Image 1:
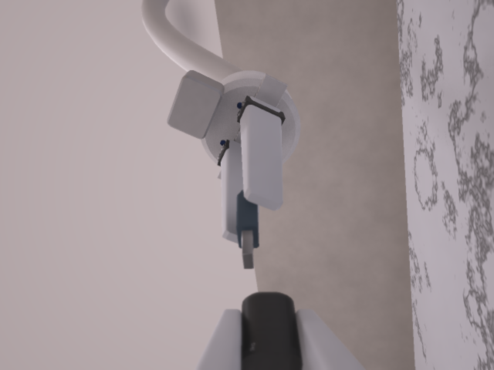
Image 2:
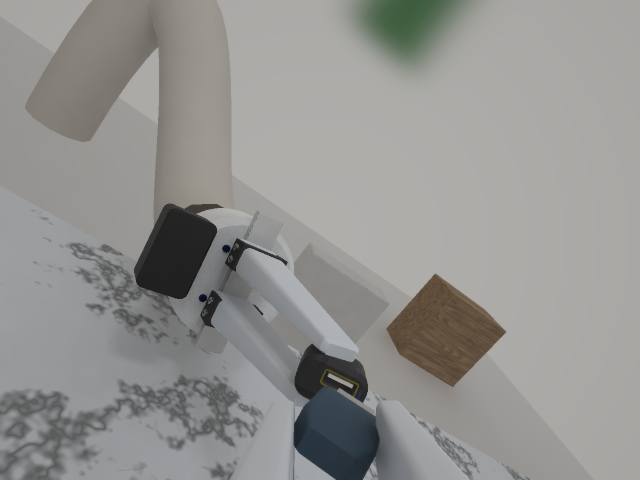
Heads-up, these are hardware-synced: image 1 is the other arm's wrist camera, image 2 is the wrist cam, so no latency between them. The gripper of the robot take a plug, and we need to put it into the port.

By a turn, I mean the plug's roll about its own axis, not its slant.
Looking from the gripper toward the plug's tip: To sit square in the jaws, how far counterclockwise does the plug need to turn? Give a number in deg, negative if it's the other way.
29
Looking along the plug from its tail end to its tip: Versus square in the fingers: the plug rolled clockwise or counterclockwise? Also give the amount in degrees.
Clockwise, 29°
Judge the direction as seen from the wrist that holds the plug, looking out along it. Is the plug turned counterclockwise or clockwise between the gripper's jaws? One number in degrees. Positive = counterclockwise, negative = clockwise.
-29
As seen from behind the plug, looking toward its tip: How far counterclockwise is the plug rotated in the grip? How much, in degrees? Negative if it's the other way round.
-29
